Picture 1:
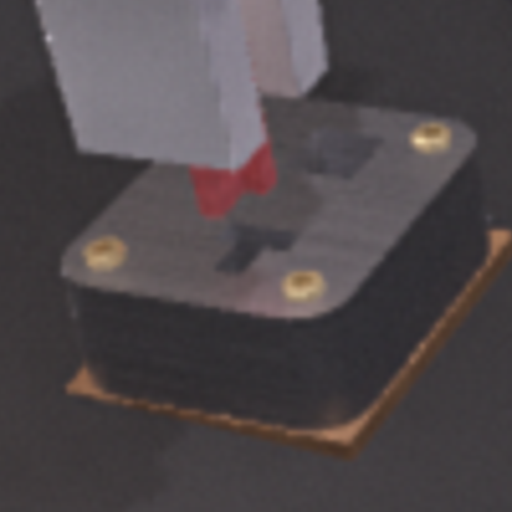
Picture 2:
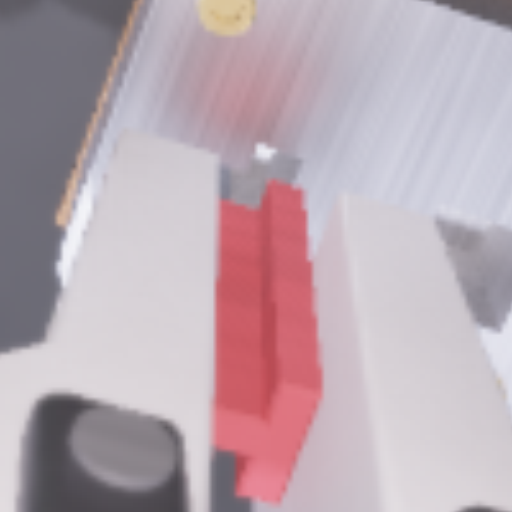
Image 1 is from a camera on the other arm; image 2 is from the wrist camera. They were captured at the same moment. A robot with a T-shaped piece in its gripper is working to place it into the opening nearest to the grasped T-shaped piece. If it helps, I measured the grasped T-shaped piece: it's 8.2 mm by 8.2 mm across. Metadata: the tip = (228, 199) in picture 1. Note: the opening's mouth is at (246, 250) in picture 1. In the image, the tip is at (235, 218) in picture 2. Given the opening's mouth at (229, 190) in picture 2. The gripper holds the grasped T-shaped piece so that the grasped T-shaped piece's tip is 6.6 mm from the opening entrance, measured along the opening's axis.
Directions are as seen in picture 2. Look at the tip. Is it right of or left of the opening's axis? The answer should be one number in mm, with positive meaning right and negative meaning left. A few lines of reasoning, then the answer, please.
Tip at (235, 218), opening at (229, 190)
Gap along the axis ≈ 6.6 mm
Pushed straight in, it lands at (235, 179)
Its miss has a component of 6.3 px right
Scale that way ≈ 12.31 px/mm
Offset = 6.3 / 12.31 = 0.5 mm
Answer: 0.5
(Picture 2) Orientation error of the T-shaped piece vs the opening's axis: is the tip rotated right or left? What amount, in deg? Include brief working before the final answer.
Tip at (235, 218)
20 mm back along its center line: (235, 361)
If it were straight, that would be at (236, 365)
The difference has a component of 1.0 px left
At about 15.65 px/mm, that's 1.0 / 15.65 = 0.1 mm
Its tail end leans asin(0.1 / 20) = 0° that way
Answer: 0°
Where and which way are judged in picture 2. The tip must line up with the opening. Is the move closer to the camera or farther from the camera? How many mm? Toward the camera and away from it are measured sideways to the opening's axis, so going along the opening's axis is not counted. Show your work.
Picture 2: tip at (235, 218), opening at (229, 190)
Picture 1: tip at (228, 199), opening at (246, 250)
Let g be the gap along the axis, d the offset away from picture 2's camera, and s the offset to the right in picture 2
s ≈ 0.5 mm
In picture 2 it looks 2.1 mm out along the axis: 0.45 g + 0.89 d = 2.1
In picture 1 it looks 6.0 mm out along the axis: 0.85 g - 0.14 d + 0.51 s = 6.0
Solving: g = 6.6 mm, d = -1.0 mm
Answer: Farther, 1.0 mm
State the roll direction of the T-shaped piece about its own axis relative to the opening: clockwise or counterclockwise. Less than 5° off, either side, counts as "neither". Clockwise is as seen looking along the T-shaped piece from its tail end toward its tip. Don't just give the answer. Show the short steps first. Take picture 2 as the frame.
Across its tip, its midline runs from (184, 203) to (286, 233)
Matched to the opening, that would run from (185, 201) to (285, 234)
So it's rolled about 2° counterclockwise
Answer: neither
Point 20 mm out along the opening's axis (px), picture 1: (214, 97)
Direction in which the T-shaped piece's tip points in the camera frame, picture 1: [0.10, 0.81, 0.58]
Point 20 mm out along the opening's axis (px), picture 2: (228, 323)
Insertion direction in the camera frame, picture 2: [0.01, -0.34, 0.94]
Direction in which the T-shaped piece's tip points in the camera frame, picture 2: [0.02, -0.32, 0.95]
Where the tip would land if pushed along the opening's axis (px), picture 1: (239, 247)
